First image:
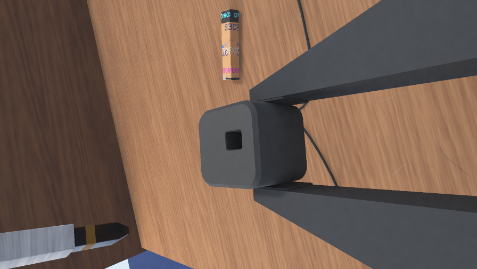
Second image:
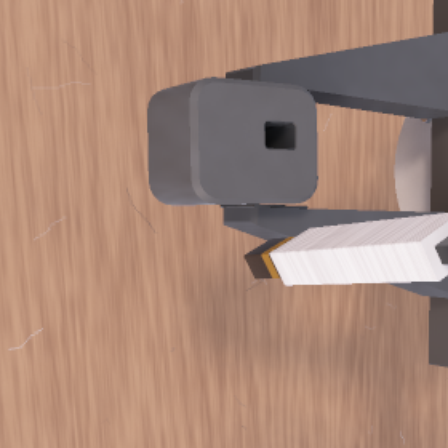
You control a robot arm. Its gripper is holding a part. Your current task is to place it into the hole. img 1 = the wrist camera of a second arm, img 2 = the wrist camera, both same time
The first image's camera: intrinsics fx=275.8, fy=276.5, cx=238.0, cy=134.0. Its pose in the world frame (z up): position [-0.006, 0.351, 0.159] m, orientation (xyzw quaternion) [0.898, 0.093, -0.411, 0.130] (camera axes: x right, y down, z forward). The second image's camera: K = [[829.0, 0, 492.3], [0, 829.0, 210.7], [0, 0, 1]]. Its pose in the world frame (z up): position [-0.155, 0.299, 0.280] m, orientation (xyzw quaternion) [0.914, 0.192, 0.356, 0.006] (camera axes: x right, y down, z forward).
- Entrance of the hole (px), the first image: (233, 140)
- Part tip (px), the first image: (127, 231)
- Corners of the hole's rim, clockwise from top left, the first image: (225, 132), (240, 129), (241, 148), (226, 150)
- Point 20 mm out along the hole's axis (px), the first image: (177, 141)
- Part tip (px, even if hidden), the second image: (252, 259)
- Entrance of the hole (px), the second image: (280, 135)
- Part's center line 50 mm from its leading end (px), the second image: (428, 247)
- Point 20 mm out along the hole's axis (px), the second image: (328, 129)
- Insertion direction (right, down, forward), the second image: [-0.69, 0.00, 0.72]
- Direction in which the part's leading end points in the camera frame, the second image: [-0.71, 0.08, 0.70]
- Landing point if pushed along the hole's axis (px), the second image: (191, 254)
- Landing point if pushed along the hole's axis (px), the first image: (200, 214)

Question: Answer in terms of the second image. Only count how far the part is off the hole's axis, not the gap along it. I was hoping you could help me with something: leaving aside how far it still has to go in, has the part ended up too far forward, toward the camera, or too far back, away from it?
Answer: forward

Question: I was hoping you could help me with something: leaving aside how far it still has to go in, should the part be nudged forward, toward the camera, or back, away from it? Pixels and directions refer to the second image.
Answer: back

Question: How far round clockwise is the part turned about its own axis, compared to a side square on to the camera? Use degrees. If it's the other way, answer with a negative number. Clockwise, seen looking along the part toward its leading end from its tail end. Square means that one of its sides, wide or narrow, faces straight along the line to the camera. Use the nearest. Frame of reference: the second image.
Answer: -25

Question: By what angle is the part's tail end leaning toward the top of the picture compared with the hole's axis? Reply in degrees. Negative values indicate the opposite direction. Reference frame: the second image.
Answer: 4

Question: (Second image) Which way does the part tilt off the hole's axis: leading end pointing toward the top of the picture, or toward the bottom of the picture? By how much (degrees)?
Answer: Down, 4°

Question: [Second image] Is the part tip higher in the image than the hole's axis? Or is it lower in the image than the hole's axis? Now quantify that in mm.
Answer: Lower, 25.3 mm

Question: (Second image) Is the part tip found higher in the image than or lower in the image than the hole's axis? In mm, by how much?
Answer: Lower, 25.3 mm

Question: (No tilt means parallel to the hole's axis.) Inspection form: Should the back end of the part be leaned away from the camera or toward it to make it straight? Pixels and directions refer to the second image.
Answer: The back end should be leaned 2° toward the camera.

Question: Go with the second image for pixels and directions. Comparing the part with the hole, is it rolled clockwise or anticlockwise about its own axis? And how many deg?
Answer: Anticlockwise, 26°
